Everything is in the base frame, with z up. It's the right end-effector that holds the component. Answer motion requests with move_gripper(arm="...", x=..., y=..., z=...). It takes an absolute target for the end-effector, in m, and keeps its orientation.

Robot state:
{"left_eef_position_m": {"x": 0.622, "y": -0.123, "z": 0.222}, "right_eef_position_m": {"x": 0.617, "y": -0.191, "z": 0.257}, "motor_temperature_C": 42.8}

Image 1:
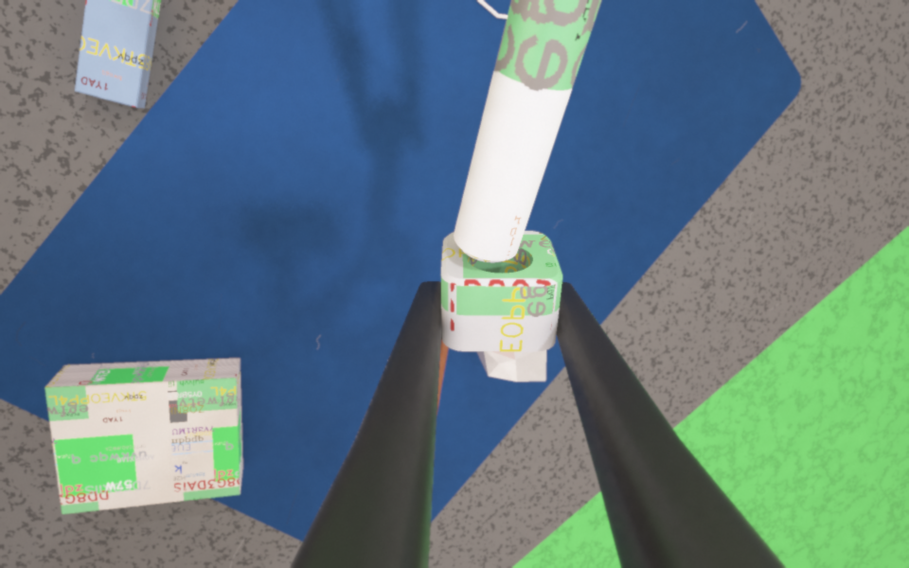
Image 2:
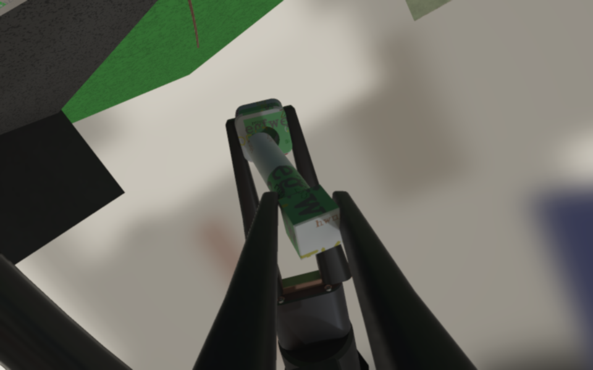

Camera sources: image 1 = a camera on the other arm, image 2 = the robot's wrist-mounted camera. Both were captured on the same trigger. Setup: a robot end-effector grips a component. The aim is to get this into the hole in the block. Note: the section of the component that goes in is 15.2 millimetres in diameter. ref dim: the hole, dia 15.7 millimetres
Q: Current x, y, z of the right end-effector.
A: {"x": 0.617, "y": -0.191, "z": 0.257}
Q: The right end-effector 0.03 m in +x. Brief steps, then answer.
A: Now at {"x": 0.617, "y": -0.191, "z": 0.257}
Move by {"x": 0.030, "y": 0.000, "z": 0.000}
x: 0.617 + 0.030 = 0.647
y: -0.191 + 0.000 = -0.191
z: 0.257 + 0.000 = 0.257
Answer: move_gripper(arm="right", x=0.647, y=-0.191, z=0.257)
